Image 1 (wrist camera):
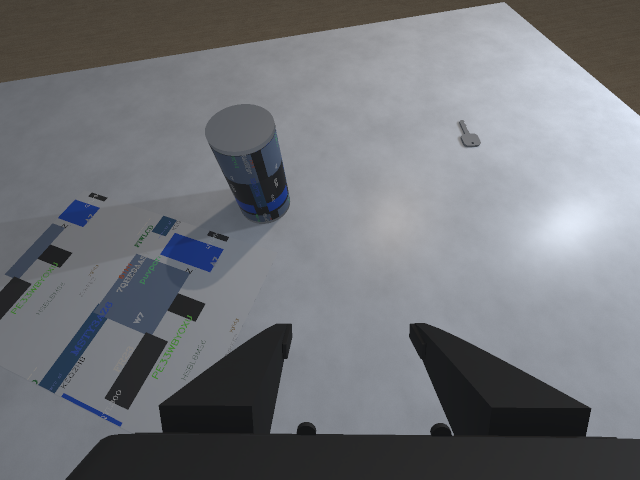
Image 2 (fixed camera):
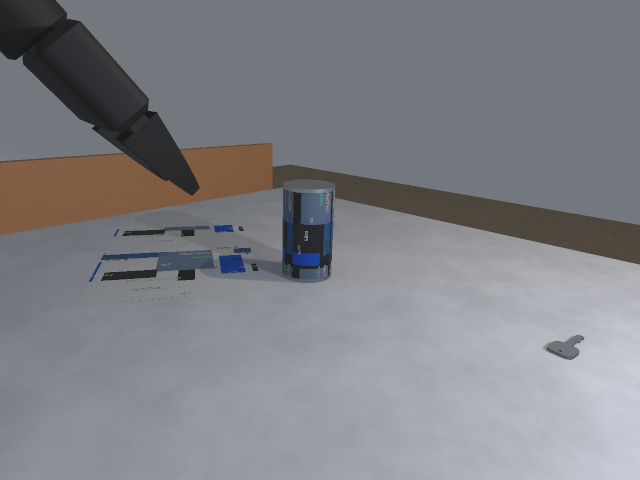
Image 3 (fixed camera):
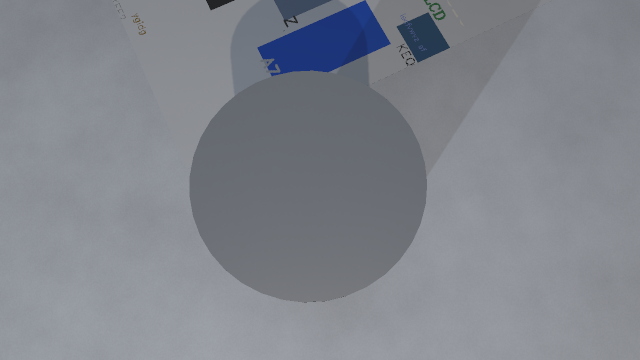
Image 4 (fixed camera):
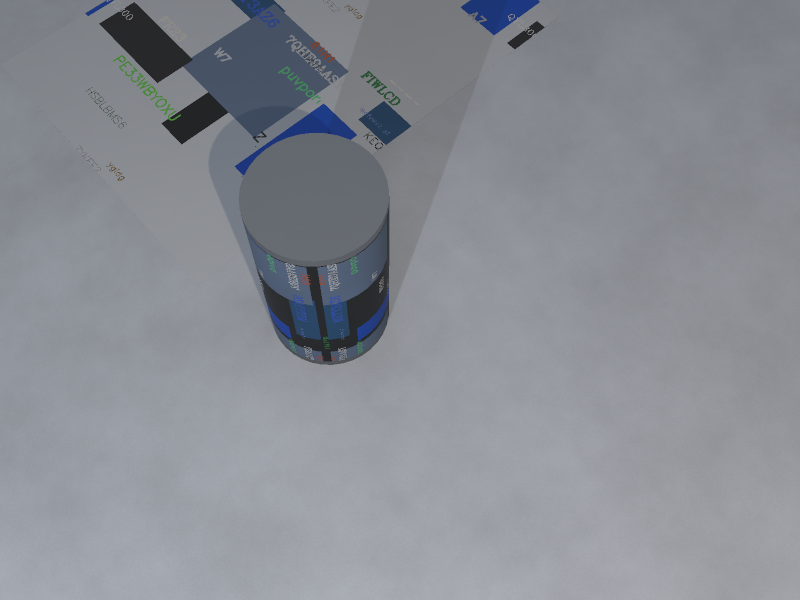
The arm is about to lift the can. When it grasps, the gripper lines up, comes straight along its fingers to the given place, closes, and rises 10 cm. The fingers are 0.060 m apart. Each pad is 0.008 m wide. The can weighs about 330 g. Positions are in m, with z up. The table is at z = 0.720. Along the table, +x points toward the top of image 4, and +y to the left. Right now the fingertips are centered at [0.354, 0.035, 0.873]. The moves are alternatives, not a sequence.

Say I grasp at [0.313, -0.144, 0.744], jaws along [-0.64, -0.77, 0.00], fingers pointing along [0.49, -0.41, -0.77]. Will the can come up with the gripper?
No.

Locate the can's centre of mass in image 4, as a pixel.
[323, 259]

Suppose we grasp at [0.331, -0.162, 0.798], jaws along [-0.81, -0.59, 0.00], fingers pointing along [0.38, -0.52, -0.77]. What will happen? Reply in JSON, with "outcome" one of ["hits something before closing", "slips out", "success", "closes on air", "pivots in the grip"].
{"outcome": "slips out"}

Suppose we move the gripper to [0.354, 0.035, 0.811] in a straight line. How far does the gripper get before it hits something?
All the way
